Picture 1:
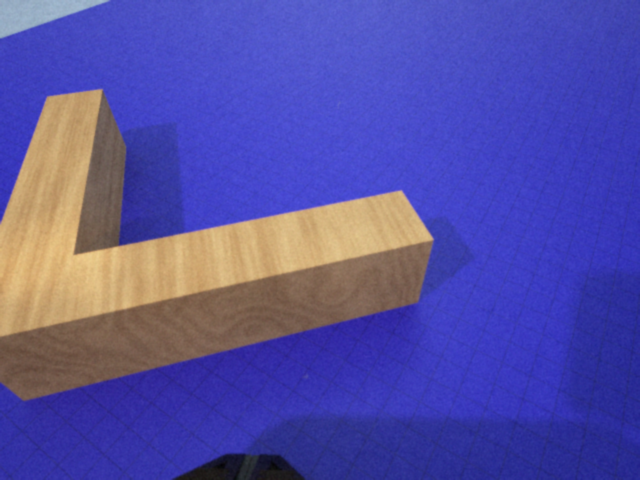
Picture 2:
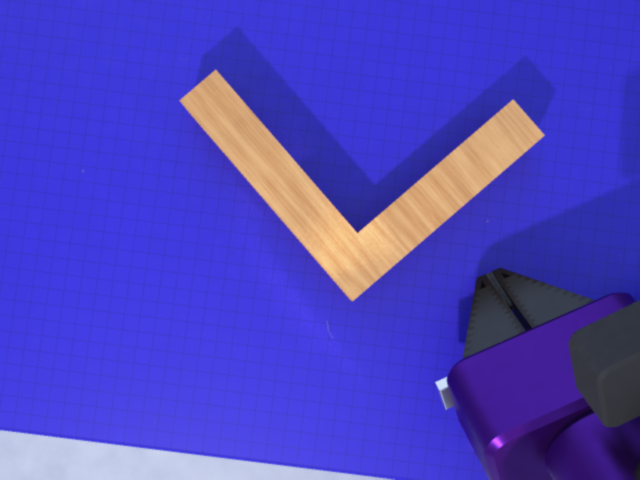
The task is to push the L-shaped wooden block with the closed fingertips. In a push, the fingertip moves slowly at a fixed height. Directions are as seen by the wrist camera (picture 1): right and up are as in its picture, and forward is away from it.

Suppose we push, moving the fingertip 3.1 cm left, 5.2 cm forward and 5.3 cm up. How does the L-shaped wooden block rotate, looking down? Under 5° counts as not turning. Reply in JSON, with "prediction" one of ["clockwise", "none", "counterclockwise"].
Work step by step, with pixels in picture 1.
The push goes from (253, 464) to (192, 250).
In picture 1, it goes mostly up.
The center of mass is at (146, 238). Projected to the push's height, it's at (155, 257).
The push's line passes right of the center of mass.
Pushing up, right of the center of mass, turns it counterclockwise.
Answer: {"prediction": "counterclockwise"}
